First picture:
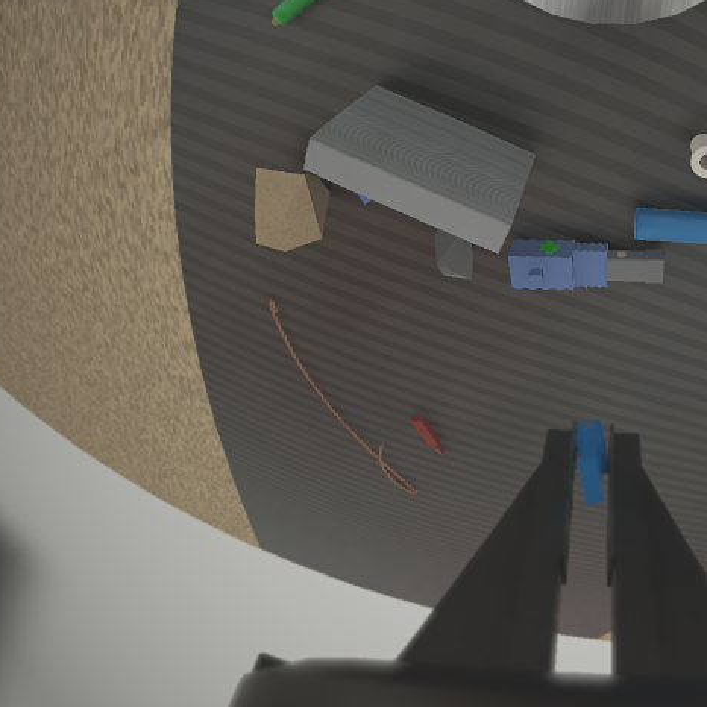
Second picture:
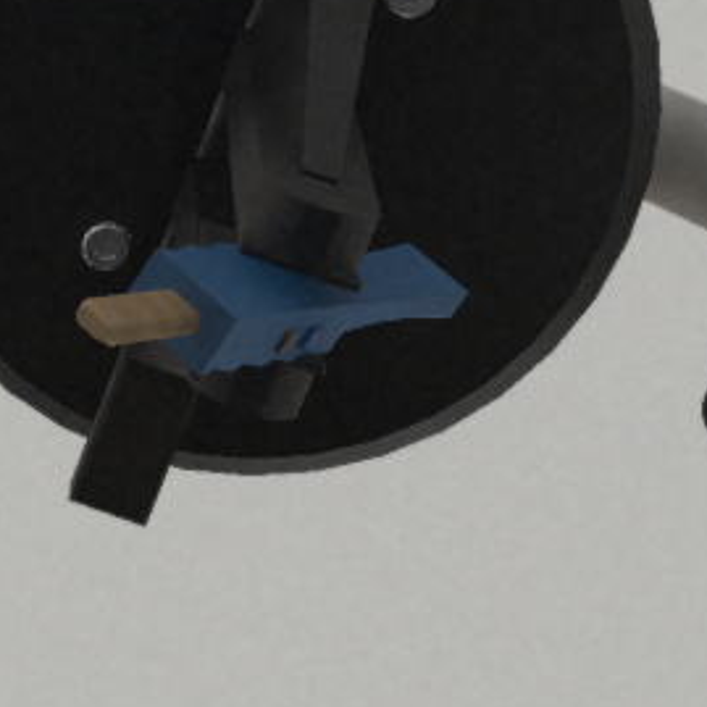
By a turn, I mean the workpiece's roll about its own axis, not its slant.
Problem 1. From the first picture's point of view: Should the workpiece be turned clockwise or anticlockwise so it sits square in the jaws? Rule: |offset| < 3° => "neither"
clockwise
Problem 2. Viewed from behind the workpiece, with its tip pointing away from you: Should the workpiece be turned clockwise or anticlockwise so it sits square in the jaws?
clockwise
